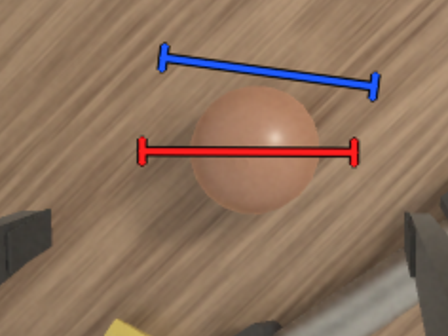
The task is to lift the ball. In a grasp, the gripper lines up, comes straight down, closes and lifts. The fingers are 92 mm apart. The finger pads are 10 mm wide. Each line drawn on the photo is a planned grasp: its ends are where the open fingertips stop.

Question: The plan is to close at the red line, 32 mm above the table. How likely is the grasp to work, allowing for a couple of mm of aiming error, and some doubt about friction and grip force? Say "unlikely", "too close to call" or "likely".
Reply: likely
